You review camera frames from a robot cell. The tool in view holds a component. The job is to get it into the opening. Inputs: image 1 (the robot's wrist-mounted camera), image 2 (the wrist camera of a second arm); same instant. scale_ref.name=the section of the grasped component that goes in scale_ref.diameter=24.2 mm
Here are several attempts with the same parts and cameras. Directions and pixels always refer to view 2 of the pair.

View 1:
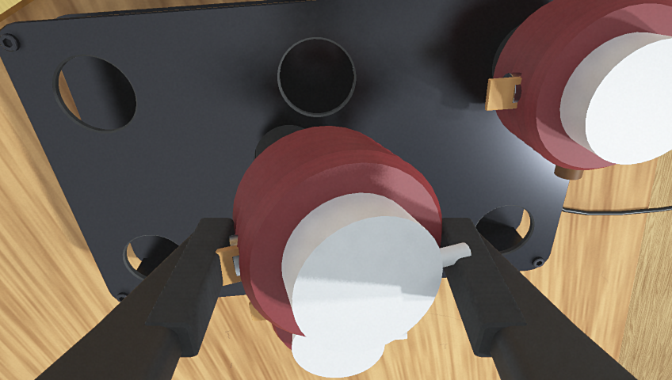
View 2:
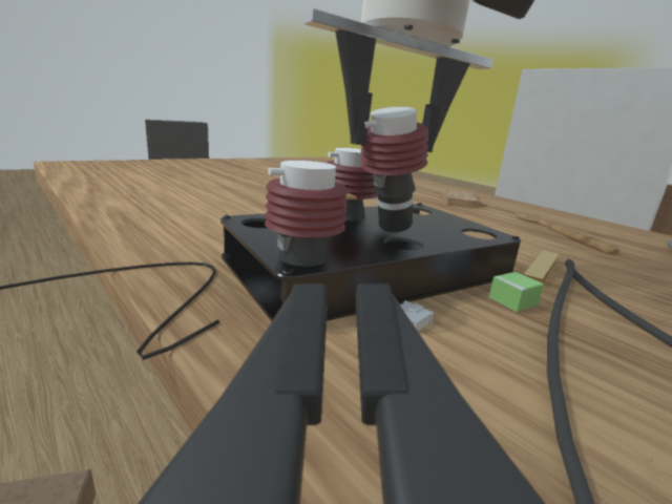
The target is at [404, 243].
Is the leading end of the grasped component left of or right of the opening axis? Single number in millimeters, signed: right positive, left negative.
-7.6

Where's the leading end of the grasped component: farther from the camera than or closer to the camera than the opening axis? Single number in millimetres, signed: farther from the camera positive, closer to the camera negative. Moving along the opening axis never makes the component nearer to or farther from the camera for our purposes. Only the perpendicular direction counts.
27.6

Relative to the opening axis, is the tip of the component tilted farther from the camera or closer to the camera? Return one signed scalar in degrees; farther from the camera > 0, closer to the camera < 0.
13

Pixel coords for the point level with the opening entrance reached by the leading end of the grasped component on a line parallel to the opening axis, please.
[394, 230]

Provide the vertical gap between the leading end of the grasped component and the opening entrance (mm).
4.4

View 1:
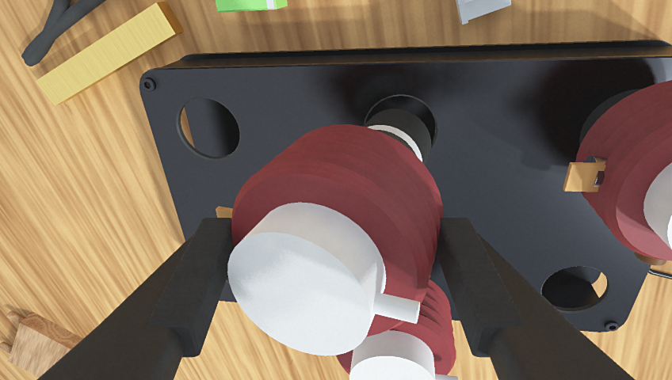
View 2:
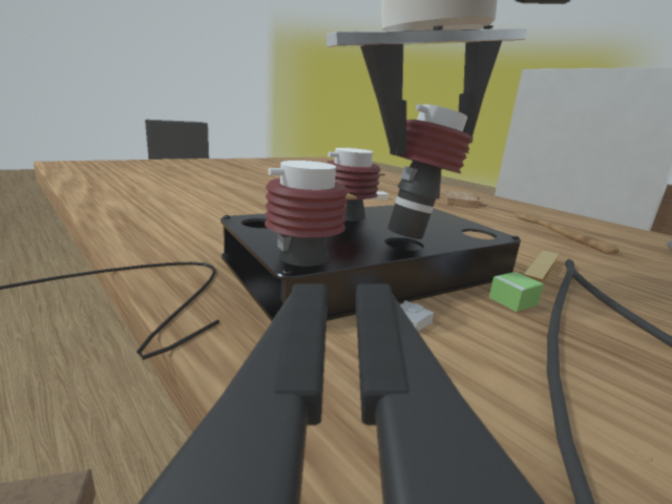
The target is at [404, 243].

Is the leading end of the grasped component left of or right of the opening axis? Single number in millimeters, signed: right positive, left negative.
-0.4

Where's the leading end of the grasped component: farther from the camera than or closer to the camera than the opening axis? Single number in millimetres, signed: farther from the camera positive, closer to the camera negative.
1.9

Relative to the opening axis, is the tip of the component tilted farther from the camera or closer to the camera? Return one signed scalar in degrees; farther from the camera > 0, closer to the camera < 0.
-7

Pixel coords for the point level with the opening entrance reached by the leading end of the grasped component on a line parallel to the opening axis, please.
[403, 242]

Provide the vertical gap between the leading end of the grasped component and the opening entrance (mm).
6.2

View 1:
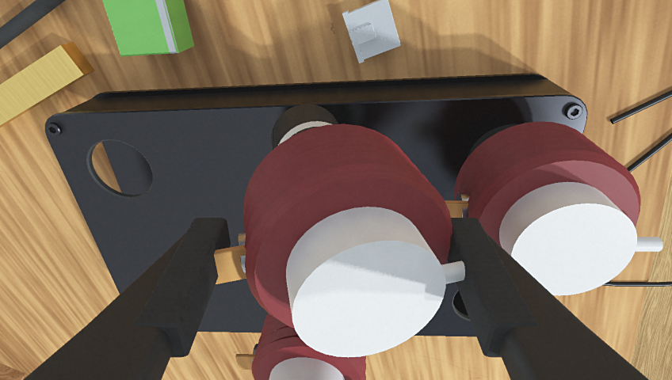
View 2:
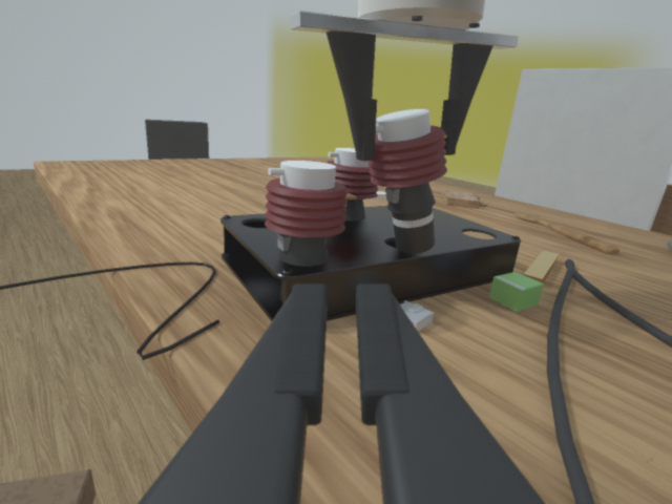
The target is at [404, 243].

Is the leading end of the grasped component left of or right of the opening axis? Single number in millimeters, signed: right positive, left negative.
7.3

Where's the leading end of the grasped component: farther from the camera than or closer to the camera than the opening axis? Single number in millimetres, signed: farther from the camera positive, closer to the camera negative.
-11.4

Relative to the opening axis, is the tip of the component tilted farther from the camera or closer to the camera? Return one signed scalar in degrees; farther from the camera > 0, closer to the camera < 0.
10

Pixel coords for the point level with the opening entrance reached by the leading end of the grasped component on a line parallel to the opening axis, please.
[414, 250]

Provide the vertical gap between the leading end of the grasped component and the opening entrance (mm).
3.7

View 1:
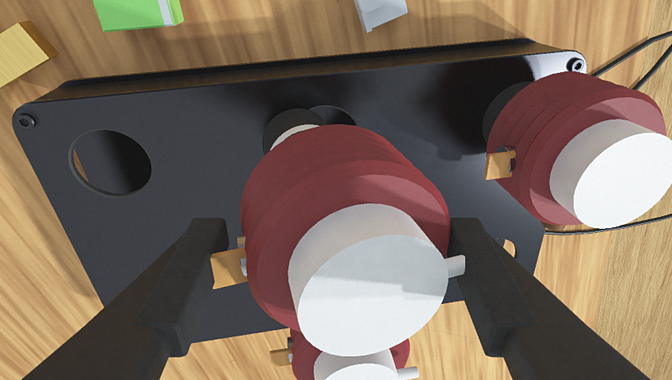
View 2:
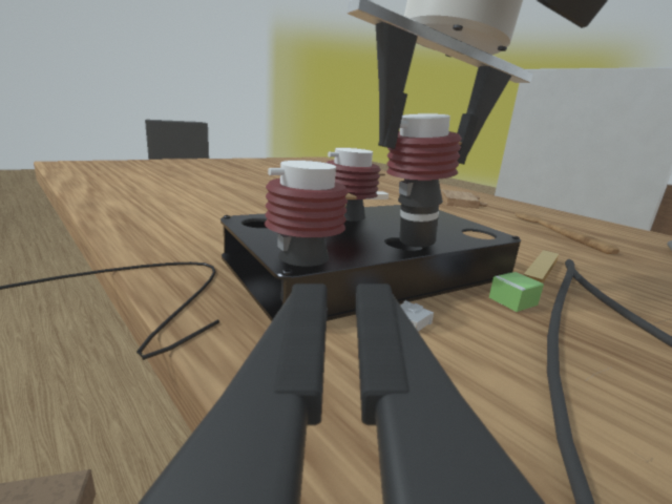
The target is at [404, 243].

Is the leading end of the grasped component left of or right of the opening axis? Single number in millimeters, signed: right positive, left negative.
8.6

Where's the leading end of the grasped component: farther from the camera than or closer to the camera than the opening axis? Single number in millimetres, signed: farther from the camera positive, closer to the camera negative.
5.5

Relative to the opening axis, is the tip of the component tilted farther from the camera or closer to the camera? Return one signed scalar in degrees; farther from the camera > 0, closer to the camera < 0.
5

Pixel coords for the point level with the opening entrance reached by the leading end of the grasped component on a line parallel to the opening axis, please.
[417, 242]

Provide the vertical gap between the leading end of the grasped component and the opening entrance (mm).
1.6
